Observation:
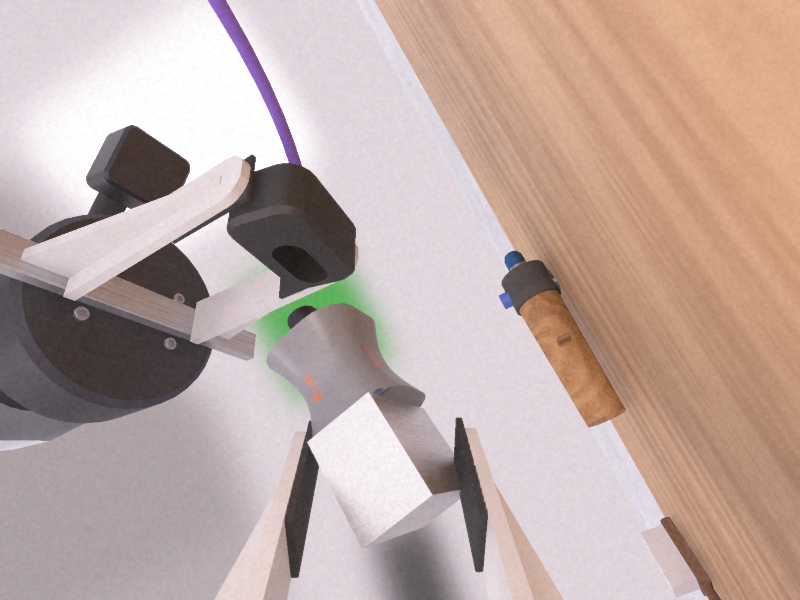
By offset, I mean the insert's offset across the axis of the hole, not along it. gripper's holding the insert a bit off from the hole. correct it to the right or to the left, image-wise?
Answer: to the left
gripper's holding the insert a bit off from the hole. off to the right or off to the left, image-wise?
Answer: to the right
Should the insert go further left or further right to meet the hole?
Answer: left
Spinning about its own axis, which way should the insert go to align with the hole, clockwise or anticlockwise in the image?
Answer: It should go clockwise.
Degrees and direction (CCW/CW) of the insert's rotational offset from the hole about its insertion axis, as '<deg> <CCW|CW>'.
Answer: 3 CCW
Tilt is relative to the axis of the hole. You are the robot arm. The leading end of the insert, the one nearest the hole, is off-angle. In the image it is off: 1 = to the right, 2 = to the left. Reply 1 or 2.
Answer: 2
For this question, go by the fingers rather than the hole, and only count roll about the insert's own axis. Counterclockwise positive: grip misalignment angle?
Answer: +28°
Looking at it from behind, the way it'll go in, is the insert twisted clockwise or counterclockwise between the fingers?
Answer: counterclockwise
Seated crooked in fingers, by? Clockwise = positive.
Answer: -28°
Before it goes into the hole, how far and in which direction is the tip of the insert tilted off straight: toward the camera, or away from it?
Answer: 12° away from the camera
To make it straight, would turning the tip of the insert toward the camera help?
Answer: Yes
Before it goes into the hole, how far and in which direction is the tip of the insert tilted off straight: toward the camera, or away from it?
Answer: 12° away from the camera
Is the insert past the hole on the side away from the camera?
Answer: Yes
